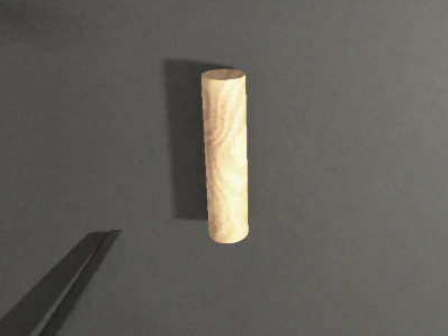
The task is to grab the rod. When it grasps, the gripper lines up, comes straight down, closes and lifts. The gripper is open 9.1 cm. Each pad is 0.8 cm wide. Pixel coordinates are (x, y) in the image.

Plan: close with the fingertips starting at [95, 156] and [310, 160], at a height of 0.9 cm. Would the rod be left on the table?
No.
